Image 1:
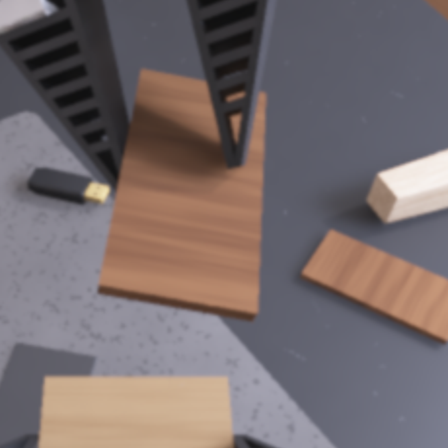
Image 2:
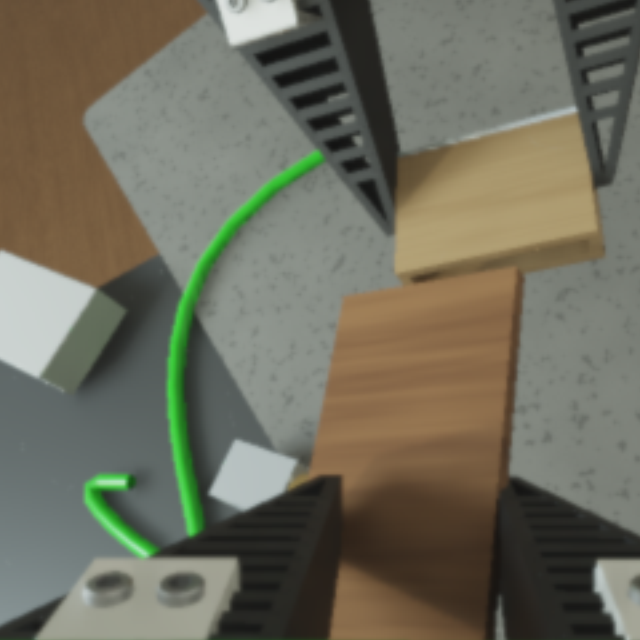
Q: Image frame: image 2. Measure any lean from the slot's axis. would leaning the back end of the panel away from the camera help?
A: no
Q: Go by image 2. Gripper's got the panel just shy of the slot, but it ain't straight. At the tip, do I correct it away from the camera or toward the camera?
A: Away
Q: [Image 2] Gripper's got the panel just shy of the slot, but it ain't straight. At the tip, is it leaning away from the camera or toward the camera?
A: Toward
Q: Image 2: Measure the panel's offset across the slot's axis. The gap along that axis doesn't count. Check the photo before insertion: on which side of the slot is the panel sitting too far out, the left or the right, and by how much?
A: The left, 15.1 mm
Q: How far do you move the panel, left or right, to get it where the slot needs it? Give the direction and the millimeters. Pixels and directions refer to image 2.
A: 15.1 mm right
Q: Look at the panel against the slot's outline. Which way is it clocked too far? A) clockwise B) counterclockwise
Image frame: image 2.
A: B
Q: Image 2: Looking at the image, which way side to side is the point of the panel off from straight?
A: Right
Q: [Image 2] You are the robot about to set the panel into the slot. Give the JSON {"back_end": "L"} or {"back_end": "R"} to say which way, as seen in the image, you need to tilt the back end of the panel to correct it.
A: {"back_end": "R"}
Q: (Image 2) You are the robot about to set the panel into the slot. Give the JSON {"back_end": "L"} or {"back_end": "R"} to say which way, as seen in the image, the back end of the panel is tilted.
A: {"back_end": "L"}
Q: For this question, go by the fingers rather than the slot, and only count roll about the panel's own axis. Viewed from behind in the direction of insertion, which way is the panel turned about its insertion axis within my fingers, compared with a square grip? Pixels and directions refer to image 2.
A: Anticlockwise
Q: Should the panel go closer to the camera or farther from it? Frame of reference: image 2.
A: Farther
